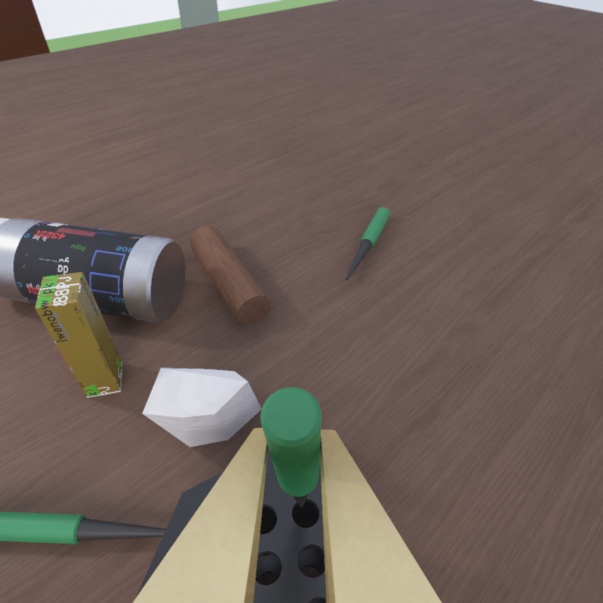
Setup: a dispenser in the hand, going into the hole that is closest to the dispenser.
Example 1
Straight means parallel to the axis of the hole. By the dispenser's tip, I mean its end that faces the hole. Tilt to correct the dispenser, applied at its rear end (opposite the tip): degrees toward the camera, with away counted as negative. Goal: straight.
-11.2°
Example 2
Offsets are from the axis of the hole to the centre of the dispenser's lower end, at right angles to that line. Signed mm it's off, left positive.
2 mm
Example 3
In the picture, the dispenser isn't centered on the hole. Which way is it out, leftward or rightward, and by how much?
Leftward, 2 mm
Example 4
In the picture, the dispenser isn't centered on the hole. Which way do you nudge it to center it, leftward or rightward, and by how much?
Rightward, 2 mm
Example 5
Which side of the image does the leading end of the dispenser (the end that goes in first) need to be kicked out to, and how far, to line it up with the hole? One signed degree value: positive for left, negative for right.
1.7°
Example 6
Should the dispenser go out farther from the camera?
No
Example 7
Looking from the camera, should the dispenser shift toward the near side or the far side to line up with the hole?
Near side
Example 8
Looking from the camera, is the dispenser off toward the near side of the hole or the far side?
Far side
